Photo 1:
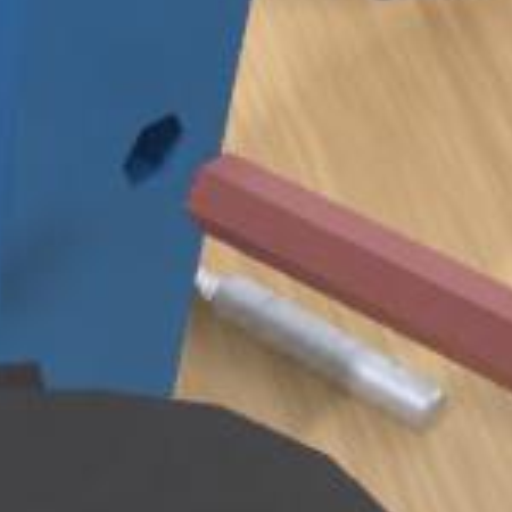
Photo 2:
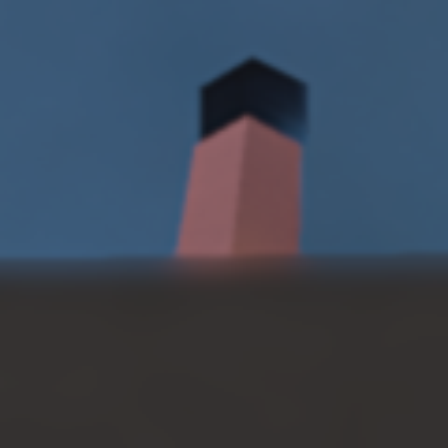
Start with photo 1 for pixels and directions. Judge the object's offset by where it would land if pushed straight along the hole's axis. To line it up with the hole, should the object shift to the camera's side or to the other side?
the other side
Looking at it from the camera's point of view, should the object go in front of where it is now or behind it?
behind
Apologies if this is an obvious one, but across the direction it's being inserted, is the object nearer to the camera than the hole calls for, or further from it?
nearer
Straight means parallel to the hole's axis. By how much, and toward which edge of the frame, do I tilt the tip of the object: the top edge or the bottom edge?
8° toward the top edge
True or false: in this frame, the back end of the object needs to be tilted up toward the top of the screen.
False
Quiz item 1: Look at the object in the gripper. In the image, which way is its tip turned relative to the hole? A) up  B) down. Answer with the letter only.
B
